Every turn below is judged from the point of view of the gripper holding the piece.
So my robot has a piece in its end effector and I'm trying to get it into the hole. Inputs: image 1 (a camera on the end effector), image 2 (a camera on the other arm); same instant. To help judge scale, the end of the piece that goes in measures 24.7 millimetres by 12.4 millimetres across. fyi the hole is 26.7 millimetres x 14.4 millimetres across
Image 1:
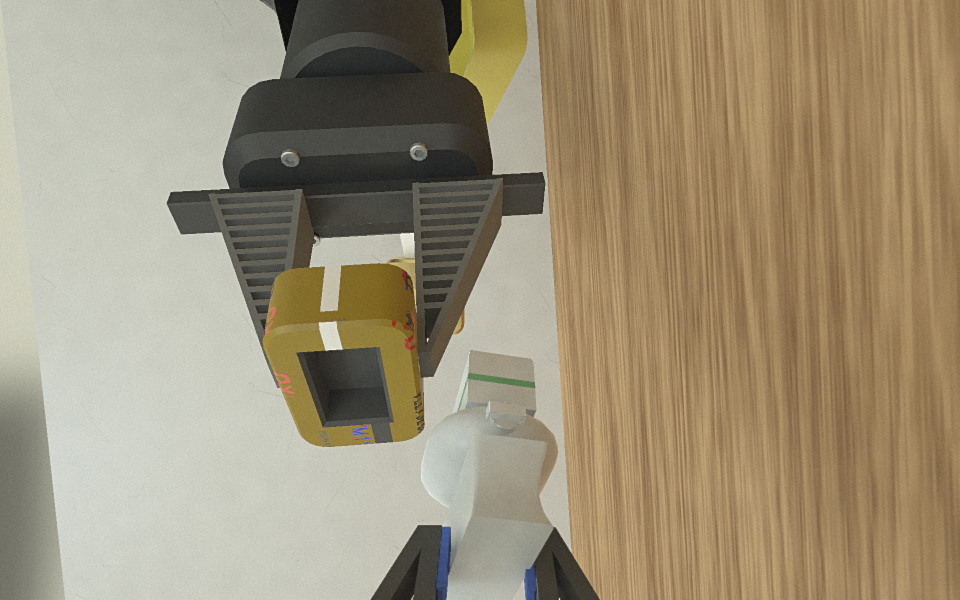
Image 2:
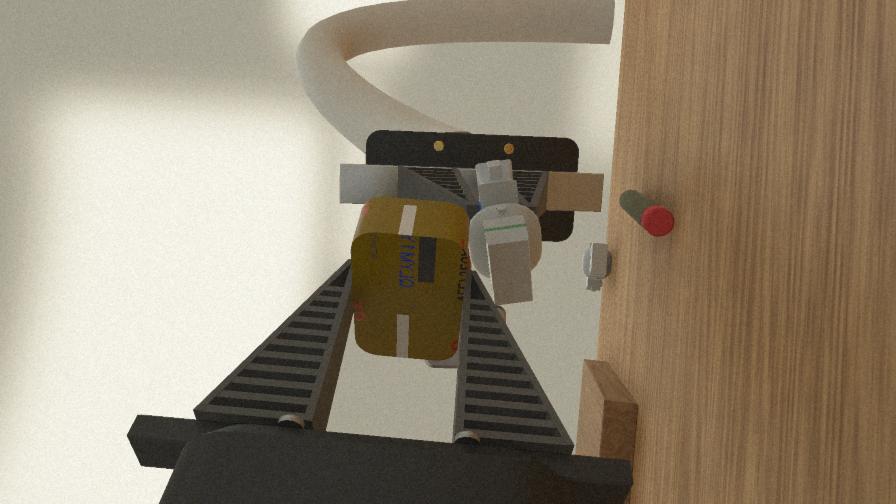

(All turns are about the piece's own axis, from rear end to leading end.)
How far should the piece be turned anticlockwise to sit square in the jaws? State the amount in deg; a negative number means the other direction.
+11
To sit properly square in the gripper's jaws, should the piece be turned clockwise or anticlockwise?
Anticlockwise
